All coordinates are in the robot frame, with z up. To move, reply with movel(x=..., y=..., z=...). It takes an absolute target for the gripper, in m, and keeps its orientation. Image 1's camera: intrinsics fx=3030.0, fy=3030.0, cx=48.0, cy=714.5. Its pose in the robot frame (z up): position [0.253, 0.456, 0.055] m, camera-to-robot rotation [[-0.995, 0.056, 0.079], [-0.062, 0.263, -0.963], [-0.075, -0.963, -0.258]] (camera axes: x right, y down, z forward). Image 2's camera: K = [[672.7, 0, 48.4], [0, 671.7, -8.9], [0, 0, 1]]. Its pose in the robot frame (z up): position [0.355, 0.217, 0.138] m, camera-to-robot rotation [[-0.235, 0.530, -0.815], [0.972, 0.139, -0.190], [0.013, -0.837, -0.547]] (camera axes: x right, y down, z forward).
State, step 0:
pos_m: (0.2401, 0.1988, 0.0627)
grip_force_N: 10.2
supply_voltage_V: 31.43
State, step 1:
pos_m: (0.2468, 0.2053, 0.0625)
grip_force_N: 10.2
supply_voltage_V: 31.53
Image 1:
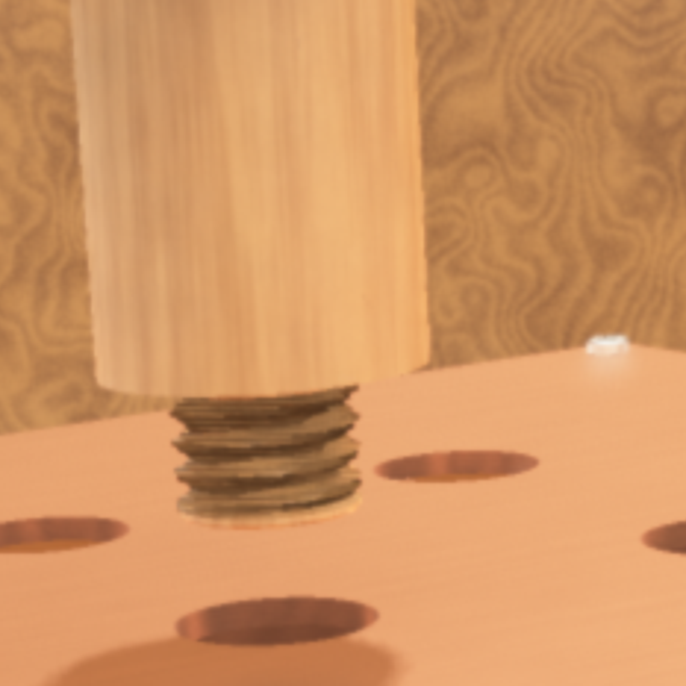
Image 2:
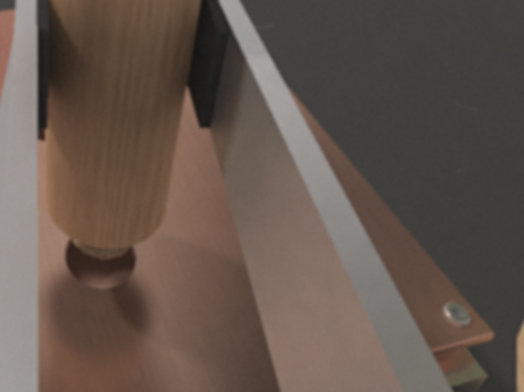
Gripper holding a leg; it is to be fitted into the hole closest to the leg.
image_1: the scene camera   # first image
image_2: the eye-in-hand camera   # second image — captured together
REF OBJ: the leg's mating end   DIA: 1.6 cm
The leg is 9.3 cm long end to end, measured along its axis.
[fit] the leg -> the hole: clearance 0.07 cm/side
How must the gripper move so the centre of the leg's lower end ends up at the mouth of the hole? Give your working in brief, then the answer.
Now at (0.2468, 0.2053, 0.0625)
Move by (0.0000, 0.0000, -0.0094)
x: 0.2468 + 0.0000 = 0.2468
y: 0.2053 + 0.0000 = 0.2053
z: 0.0625 - 0.0094 = 0.0531
Answer: movel(x=0.2468, y=0.2053, z=0.0531)
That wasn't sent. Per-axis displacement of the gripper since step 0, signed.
(0.0067, 0.0065, -0.0002)
